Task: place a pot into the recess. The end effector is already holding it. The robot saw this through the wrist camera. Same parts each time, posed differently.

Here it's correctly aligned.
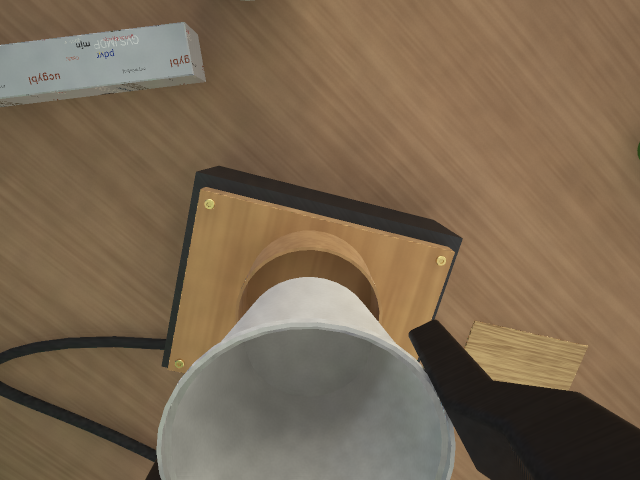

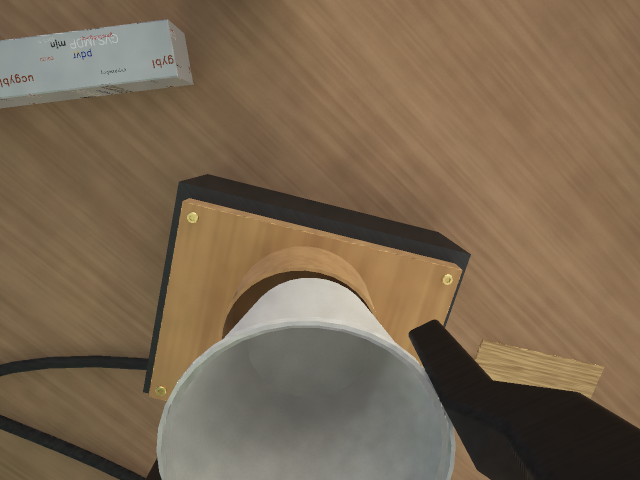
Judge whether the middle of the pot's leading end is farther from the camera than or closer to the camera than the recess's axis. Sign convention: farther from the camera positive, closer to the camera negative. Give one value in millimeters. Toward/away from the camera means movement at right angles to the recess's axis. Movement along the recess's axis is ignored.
-2
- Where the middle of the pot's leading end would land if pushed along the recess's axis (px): [309, 340]
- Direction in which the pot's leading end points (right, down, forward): [-0.01, -0.24, 0.97]

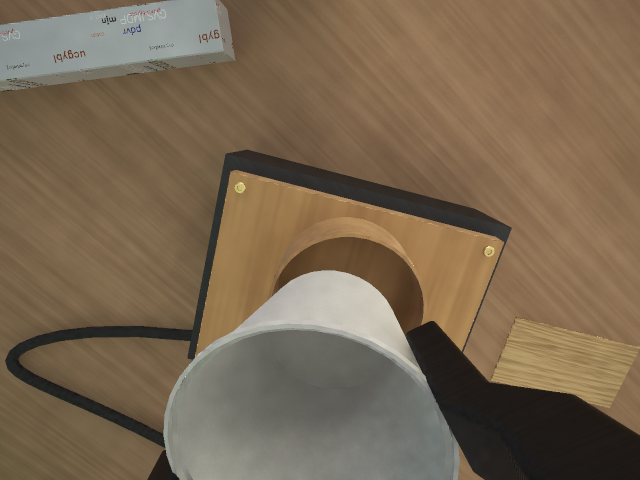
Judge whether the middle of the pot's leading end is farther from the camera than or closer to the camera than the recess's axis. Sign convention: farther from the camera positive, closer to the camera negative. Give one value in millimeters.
5
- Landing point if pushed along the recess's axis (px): [330, 322]
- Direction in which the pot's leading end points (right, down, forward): [0.13, -0.29, 0.95]

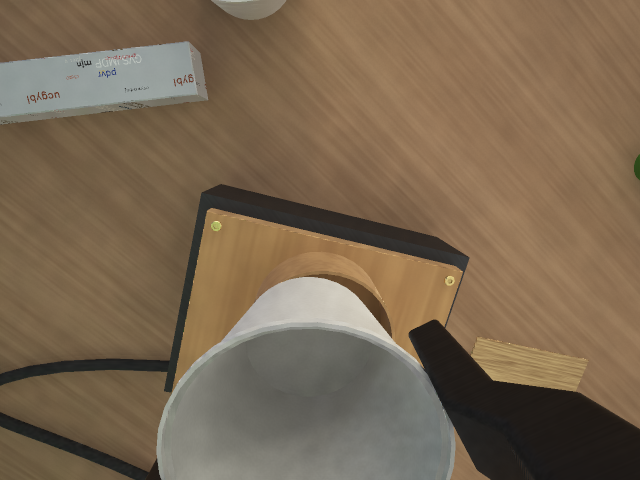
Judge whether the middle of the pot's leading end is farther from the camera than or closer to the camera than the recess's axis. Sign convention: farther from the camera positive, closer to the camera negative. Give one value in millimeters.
-8
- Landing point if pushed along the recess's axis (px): [307, 324]
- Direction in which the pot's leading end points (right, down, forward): [-0.01, -0.25, 0.97]

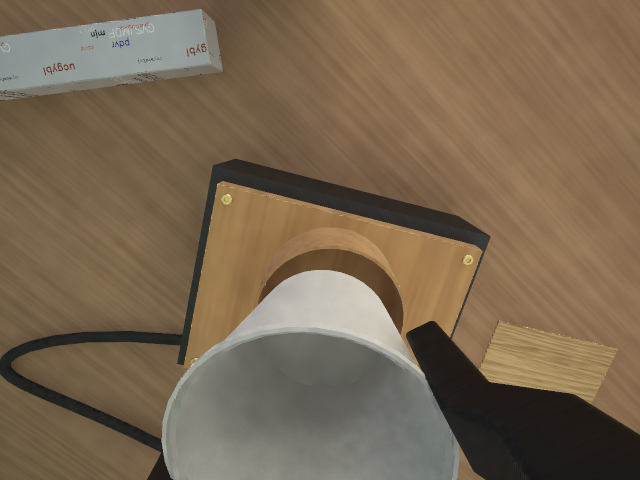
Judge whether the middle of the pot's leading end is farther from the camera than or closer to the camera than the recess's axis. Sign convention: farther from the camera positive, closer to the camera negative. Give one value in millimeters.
-1
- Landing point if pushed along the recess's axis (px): [323, 316]
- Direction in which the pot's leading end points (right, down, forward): [0.08, -0.30, 0.95]

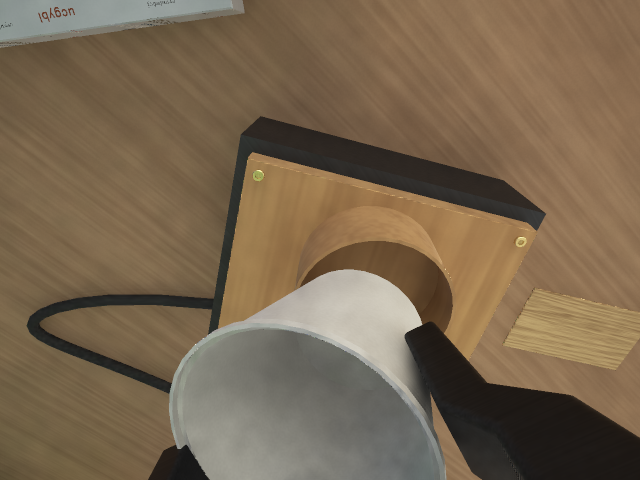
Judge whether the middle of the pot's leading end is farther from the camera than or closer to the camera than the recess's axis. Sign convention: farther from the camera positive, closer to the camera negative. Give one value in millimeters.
3
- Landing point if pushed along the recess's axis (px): [354, 319]
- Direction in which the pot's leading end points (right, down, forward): [0.33, -0.30, 0.89]
